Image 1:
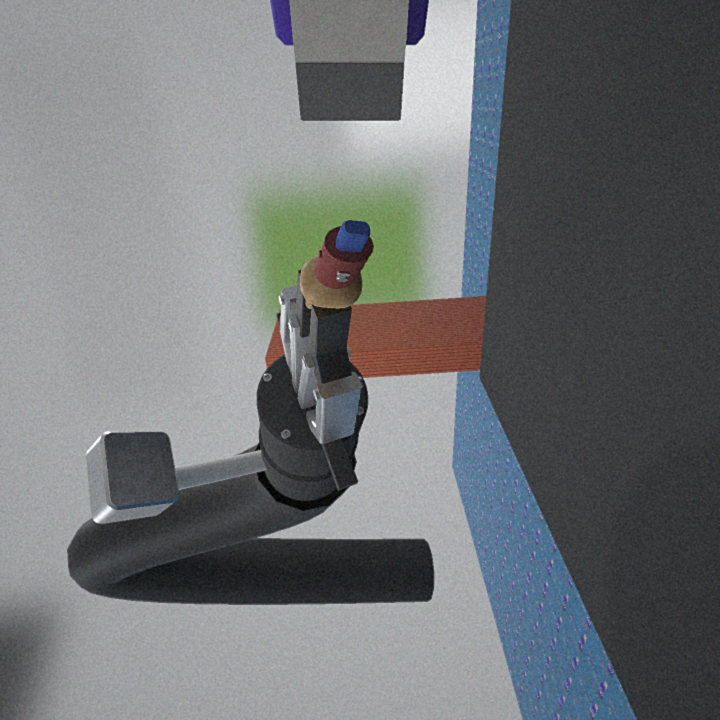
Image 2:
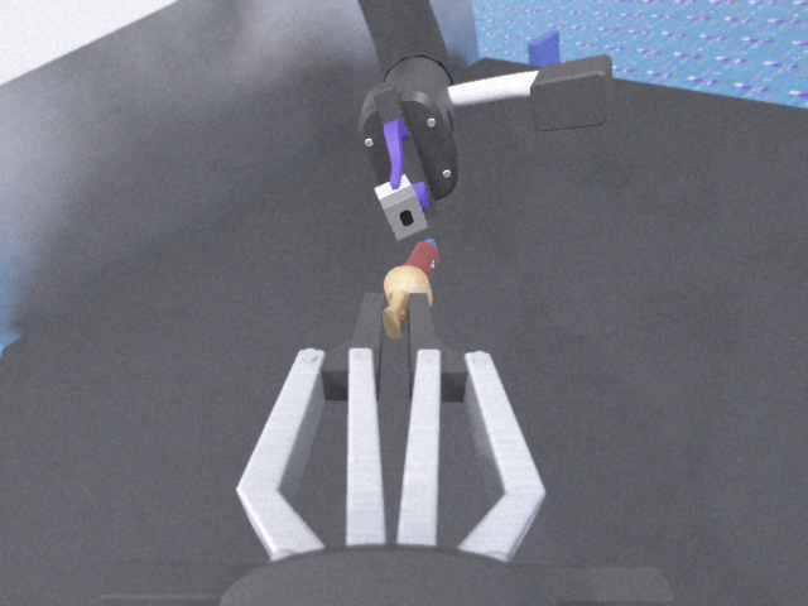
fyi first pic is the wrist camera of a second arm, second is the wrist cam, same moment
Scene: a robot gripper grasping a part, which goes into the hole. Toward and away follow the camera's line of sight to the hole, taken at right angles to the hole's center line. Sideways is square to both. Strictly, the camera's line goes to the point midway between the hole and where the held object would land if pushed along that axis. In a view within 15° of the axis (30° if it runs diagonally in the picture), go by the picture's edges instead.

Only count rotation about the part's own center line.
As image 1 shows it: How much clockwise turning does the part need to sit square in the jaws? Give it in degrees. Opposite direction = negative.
-17
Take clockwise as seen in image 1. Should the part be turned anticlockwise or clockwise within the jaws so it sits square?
Anticlockwise
